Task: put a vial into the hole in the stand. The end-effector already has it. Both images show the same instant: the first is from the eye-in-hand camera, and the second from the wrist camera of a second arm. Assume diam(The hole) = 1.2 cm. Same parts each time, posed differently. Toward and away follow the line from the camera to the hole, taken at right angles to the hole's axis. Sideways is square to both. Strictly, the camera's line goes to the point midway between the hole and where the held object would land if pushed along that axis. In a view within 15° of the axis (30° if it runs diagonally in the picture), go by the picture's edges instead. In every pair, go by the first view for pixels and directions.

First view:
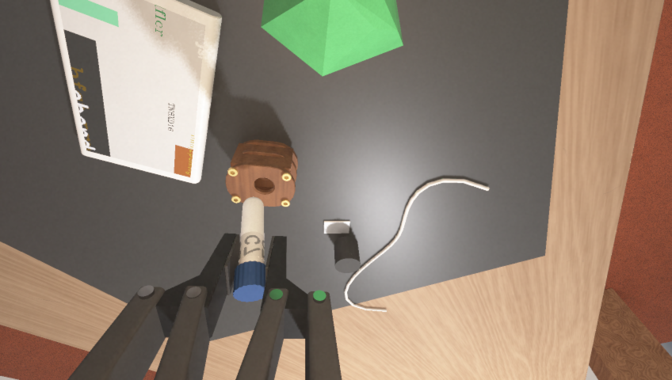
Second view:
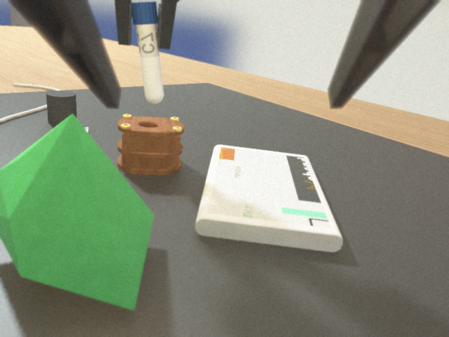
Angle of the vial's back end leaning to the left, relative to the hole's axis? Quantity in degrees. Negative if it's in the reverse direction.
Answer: -9
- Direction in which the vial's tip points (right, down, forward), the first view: [-0.20, -0.66, 0.72]

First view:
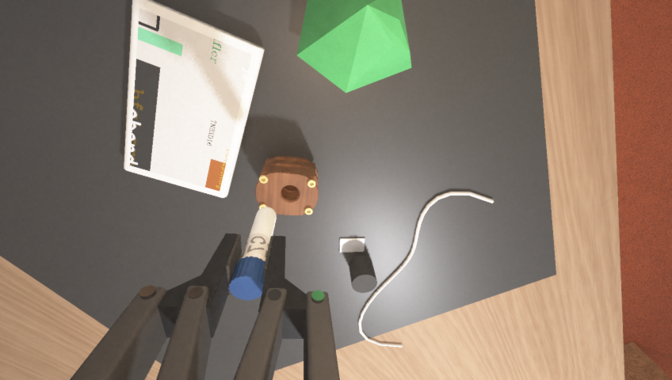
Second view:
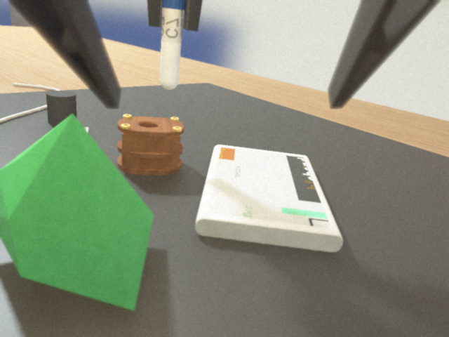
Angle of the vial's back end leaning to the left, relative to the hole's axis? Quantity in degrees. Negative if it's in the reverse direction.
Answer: 0
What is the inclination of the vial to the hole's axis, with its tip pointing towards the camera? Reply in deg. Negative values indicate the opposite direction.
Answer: 0
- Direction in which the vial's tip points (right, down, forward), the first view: [-0.07, -0.49, 0.87]

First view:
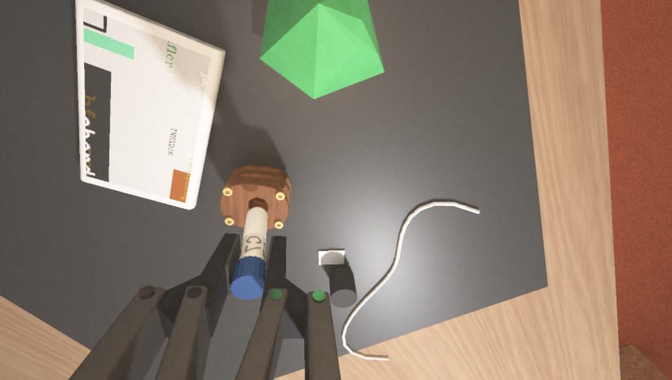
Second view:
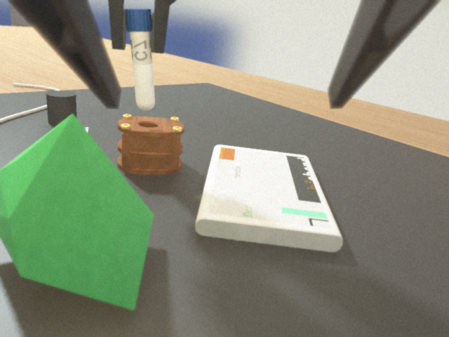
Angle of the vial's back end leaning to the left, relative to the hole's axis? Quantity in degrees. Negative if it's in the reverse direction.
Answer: -6
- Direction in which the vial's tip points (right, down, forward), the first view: [-0.18, -0.48, 0.86]
